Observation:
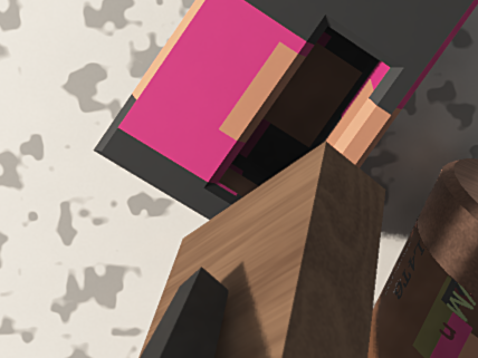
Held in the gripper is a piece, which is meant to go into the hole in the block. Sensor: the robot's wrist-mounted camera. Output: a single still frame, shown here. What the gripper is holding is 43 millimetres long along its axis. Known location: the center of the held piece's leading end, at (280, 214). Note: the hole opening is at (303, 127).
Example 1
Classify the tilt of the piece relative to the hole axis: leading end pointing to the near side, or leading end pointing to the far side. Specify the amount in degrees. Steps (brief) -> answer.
If it were straight, the piece would be seen about 24° from end-on
It's seen about 49° from end-on
Its back end leans 49 - 24 = 25° to the far side, so its leading end points to the near side
=> near side, 25°
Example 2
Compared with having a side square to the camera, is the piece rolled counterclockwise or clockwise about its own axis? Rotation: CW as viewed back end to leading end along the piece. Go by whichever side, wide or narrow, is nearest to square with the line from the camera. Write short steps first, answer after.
Across its leading end, its midline runs from (250, 192) to (309, 236)
Square to the camera, that would run from (240, 205) to (319, 223)
So it's rolled about 33° clockwise
=> clockwise
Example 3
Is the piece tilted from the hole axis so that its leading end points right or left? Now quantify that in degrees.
right, 7°
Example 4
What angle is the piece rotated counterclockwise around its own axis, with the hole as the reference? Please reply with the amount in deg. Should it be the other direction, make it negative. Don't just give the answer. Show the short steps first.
Across its leading end, its midline runs from (250, 192) to (309, 236)
Matched to the hole, that would run from (245, 196) to (314, 232)
So it's rolled about 12° clockwise
=> -12
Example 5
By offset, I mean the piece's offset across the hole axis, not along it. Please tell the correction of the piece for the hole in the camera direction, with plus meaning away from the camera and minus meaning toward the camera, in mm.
-11.6 mm
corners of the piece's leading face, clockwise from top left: (182, 237), (326, 140), (385, 189), (241, 278)
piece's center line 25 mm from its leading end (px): (252, 329)
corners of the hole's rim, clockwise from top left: (328, 27), (391, 69), (280, 224), (216, 185)
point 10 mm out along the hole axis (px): (302, 143)
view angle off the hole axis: 18°
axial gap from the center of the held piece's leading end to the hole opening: 18.1 mm
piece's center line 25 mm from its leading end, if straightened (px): (273, 279)
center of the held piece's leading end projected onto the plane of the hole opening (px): (284, 179)
